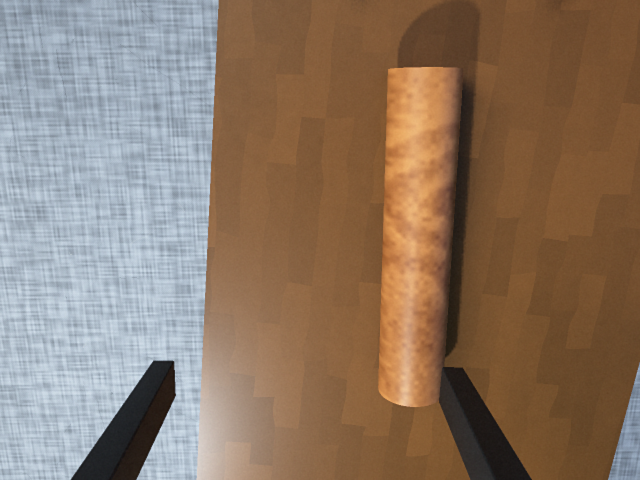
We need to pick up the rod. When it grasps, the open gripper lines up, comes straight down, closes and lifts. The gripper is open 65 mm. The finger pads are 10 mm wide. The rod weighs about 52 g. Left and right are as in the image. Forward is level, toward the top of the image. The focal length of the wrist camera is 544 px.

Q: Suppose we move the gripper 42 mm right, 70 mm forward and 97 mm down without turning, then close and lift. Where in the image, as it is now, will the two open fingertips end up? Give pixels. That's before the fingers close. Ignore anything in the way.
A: (334, 86) and (502, 91)

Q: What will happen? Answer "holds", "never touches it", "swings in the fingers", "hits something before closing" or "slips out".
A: holds
